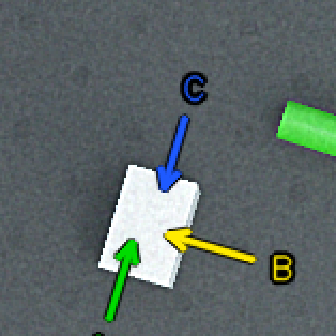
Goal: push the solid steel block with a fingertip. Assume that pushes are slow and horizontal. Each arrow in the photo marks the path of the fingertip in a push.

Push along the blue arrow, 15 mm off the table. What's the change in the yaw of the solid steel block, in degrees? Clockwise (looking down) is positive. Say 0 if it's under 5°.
0
